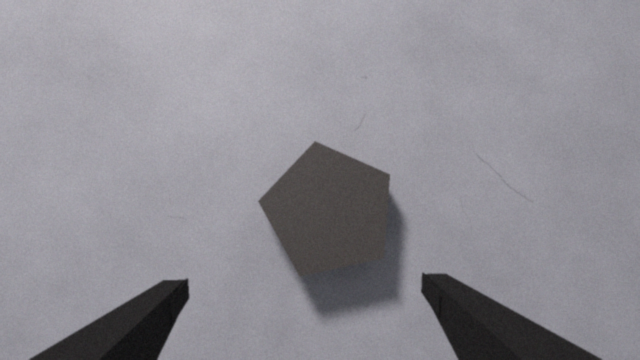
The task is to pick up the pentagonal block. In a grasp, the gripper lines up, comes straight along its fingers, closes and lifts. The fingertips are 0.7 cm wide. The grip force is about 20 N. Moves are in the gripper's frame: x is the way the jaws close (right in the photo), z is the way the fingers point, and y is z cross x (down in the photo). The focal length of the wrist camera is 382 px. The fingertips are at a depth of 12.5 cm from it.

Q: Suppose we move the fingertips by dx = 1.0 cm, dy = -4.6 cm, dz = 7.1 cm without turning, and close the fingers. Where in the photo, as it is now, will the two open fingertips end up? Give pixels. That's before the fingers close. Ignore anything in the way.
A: (247, 133) and (402, 132)

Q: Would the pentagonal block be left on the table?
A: Yes

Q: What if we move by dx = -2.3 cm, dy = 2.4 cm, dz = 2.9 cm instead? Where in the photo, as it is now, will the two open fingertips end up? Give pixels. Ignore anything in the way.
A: (156, 312) and (343, 307)

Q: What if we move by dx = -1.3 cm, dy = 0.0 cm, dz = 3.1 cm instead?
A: (180, 254) and (368, 250)

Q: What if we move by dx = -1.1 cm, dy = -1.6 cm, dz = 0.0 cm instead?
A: (149, 242) and (388, 237)

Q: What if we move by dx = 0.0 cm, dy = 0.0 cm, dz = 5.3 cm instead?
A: (223, 236) and (387, 233)
